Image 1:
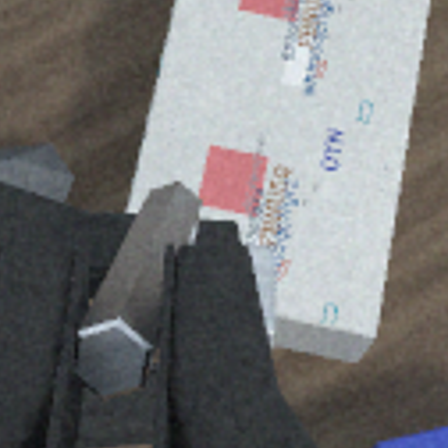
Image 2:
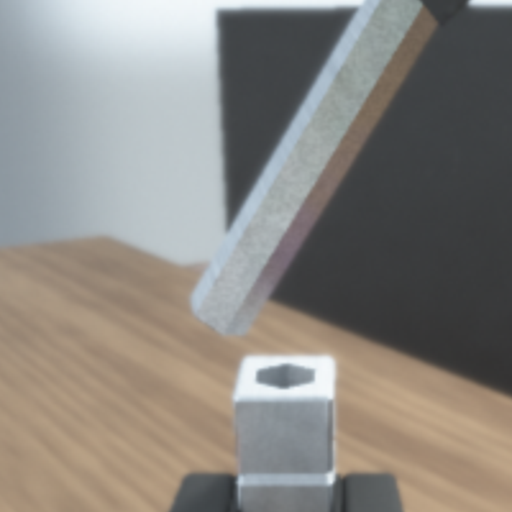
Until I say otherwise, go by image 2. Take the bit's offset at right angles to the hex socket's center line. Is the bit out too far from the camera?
No

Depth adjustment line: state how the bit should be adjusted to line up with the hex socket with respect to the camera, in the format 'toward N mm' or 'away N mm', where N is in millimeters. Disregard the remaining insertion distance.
away 5.1 mm

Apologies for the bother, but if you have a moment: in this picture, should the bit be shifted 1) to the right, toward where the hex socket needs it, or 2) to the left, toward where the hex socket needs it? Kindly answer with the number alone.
1

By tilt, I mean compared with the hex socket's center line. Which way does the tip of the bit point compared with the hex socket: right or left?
Left

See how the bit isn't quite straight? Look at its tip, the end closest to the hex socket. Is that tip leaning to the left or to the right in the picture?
Left

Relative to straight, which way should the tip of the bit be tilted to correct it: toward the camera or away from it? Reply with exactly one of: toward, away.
toward

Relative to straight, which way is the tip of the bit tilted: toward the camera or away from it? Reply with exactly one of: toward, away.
away

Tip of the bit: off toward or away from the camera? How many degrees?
Away, 7.7°

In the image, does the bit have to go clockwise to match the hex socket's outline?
Yes.
